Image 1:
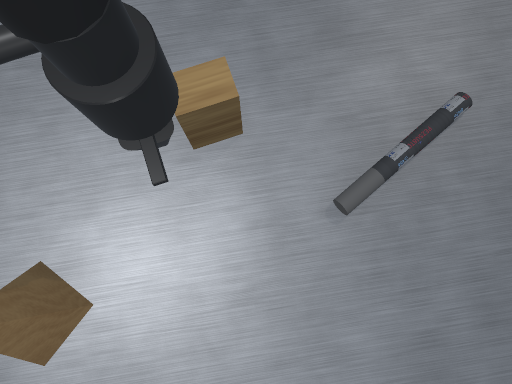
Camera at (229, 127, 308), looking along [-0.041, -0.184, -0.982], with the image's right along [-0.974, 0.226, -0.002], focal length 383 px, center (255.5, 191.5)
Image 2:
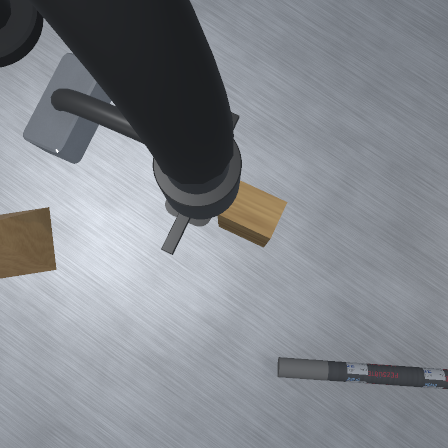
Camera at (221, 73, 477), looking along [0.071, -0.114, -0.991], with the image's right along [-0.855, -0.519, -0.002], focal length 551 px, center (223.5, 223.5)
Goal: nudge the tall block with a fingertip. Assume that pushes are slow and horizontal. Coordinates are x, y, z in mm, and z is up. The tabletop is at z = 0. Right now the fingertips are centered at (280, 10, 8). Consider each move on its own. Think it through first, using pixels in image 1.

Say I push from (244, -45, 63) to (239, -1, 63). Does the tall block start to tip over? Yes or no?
Center of mass: (207, 108)
Path: (180, 29) to (199, 84)
The push is 63 mm up, and the edge of the base is 15 mm past the center of mass.
Tipping takes table friction over about 0.2, and most tables have more.
Answer: Yes

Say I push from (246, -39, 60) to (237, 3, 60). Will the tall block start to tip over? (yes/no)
Center of mass: (207, 108)
Path: (179, 39) to (204, 90)
The push is 60 mm up, and the edge of the base is 15 mm past the center of mass.
Tipping takes table friction over about 0.2, and most tables have more.
Answer: yes
